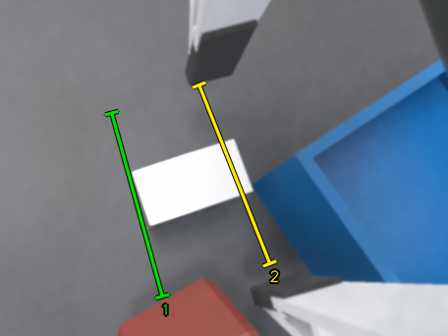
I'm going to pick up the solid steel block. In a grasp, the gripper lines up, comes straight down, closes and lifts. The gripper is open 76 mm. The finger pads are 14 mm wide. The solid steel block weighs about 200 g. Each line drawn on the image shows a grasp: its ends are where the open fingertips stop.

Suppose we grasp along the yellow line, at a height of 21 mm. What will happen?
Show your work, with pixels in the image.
Open fingertips: (199, 85) and (269, 263)
Way in: clear.
The fingers overlap it by 11 mm from their tips.
Width at the pads: 20 mm
Once gripped, the pads press on it head-on.
Weight: about 200 g
Center of mass: (187, 189), 17 mm horizontally from the middle of where it's gripped
The pads can hold that.
Answer: It's held firmly, and lifts cleanly.
